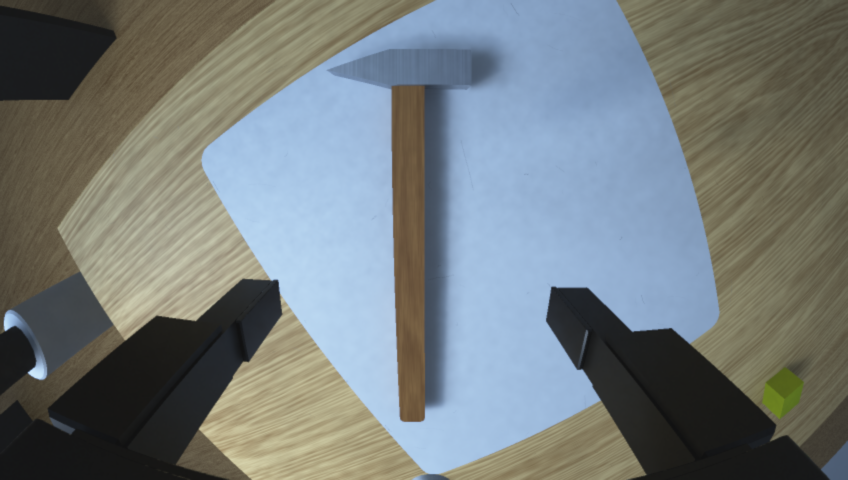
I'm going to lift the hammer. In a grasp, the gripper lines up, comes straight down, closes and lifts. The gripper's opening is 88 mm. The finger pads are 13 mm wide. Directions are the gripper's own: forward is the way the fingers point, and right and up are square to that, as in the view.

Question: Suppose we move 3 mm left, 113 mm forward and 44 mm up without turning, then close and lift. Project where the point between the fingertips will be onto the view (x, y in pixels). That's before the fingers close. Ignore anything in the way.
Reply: [412, 149]

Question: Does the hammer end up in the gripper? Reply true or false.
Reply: true
